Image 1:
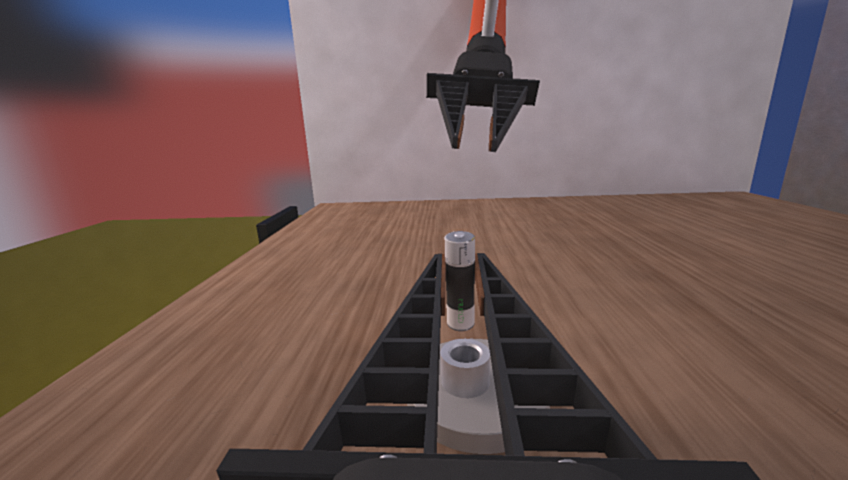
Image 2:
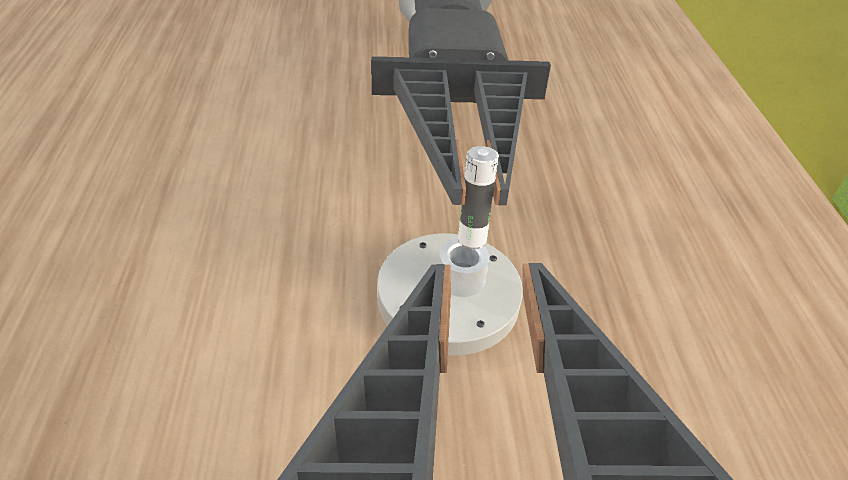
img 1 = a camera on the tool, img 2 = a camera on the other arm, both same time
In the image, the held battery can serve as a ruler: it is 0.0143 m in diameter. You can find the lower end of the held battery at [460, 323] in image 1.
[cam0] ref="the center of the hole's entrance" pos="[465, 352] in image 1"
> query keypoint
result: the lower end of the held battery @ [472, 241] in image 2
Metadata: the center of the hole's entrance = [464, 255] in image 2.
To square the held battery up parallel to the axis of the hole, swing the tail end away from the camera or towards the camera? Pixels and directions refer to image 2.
Towards
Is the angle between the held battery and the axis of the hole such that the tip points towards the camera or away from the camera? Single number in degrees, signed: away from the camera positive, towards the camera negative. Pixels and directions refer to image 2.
-6
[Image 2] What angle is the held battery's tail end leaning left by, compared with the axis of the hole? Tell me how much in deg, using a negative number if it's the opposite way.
1
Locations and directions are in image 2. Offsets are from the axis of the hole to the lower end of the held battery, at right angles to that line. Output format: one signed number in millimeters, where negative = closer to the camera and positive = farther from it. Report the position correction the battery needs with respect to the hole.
4.0
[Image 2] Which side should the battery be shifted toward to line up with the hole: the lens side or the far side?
the far side
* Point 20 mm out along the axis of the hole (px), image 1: [465, 318]
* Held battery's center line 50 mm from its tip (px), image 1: [459, 236]
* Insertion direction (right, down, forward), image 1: [0.04, 0.95, 0.30]
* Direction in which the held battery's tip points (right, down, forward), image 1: [0.05, 0.91, 0.41]
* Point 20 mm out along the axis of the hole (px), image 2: [468, 226]
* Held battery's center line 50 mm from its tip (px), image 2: [482, 153]
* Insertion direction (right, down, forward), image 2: [-0.05, 0.72, 0.70]
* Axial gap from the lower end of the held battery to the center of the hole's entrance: 14.6 mm
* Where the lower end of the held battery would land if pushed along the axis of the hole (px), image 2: [469, 261]
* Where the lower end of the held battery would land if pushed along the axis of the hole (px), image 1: [460, 347]
